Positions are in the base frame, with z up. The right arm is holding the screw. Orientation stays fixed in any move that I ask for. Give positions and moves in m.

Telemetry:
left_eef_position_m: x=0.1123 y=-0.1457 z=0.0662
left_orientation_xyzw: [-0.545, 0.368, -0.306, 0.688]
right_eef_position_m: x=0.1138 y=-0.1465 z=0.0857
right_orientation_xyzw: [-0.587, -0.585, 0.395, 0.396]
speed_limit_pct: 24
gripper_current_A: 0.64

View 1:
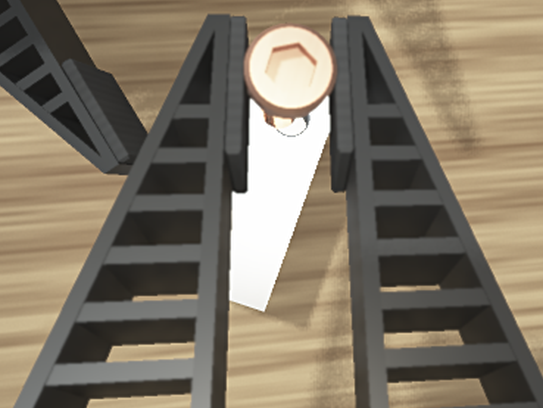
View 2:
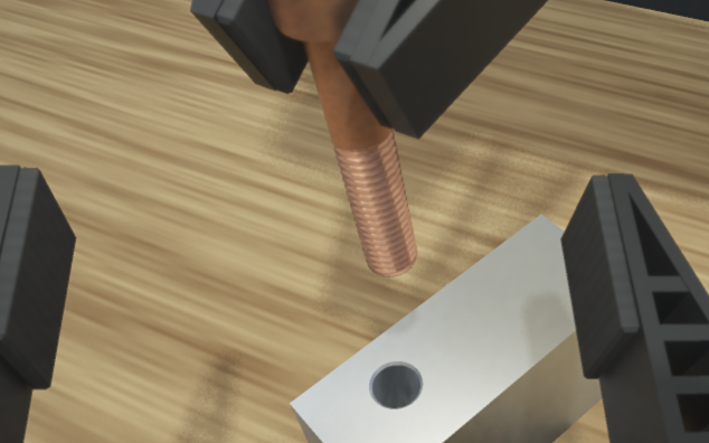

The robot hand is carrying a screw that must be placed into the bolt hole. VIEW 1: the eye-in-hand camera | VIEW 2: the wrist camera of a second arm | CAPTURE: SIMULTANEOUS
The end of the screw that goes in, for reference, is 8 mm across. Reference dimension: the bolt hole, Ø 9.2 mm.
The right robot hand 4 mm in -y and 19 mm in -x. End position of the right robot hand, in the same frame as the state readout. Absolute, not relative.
x=0.0948 y=-0.1505 z=0.0857
